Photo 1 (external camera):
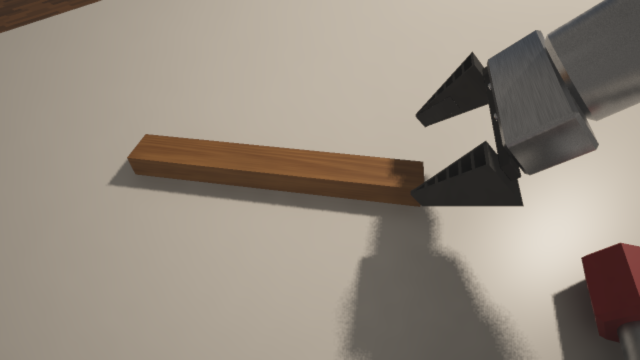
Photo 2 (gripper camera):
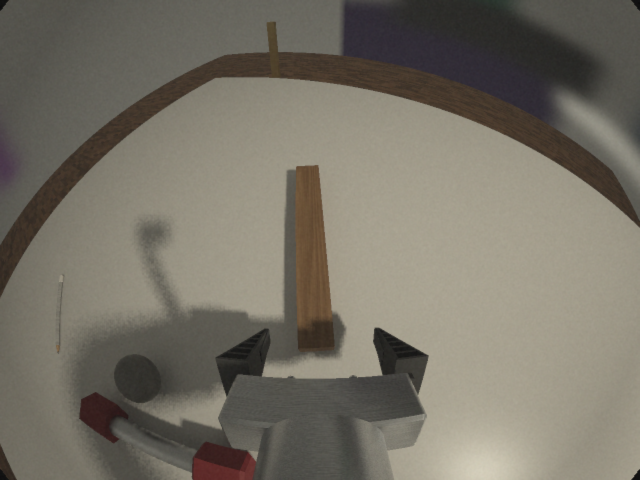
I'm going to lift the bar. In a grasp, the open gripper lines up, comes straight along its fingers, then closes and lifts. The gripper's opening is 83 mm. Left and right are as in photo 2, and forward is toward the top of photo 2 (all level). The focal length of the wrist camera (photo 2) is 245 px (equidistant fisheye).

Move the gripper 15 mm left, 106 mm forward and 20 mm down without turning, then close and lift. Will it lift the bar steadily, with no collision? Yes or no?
Yes

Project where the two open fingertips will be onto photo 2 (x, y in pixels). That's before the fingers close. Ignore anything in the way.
[268, 241] and [346, 240]

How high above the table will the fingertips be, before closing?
13 mm

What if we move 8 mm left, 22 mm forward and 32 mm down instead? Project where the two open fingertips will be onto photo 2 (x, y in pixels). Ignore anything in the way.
[270, 321] and [357, 320]

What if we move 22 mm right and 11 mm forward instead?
[297, 324] and [398, 320]

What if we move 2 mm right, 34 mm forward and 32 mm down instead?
[281, 309] and [366, 308]
